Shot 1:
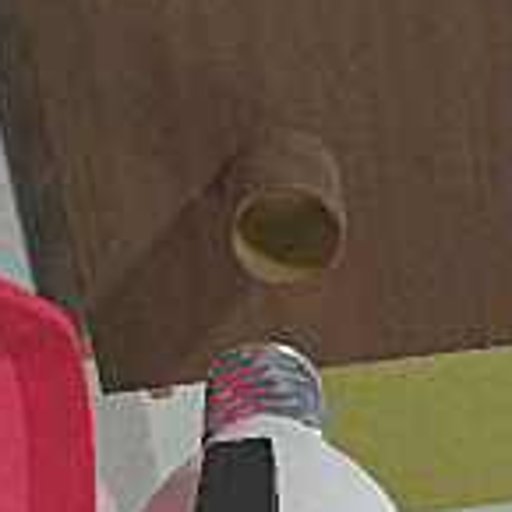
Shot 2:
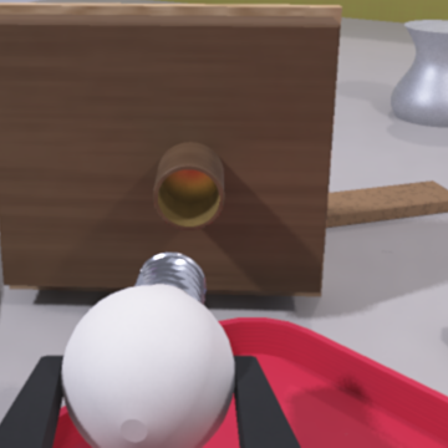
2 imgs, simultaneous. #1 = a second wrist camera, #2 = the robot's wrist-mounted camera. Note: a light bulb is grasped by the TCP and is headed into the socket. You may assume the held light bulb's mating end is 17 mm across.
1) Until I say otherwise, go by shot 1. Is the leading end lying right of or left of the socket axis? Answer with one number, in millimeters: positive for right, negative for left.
-4
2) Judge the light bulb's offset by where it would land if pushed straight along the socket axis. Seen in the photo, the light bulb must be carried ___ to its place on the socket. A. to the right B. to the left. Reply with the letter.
A
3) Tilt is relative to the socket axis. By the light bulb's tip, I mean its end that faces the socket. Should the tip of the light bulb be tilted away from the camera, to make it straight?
No
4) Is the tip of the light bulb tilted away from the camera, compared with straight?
Yes
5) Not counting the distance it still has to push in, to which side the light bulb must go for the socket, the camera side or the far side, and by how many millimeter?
To the far side, 2 mm.
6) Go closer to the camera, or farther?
Farther.
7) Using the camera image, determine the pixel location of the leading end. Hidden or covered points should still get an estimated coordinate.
(263, 391)
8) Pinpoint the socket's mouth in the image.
(286, 237)
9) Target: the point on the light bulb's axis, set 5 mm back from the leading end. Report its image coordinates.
(263, 414)
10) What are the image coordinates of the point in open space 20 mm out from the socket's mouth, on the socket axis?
(289, 307)
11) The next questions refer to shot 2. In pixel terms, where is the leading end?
(172, 282)
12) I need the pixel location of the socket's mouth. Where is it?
(188, 198)
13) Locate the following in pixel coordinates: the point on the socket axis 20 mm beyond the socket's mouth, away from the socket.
(186, 227)
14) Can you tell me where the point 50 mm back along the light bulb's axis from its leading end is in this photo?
(137, 415)
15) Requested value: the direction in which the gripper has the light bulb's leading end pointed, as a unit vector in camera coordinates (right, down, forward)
[0.12, -0.30, 0.95]
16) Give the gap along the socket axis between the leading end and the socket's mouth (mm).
42 mm
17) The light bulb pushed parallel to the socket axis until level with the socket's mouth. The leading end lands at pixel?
(180, 211)
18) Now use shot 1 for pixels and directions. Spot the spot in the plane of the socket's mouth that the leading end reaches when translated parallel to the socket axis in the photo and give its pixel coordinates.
(261, 228)
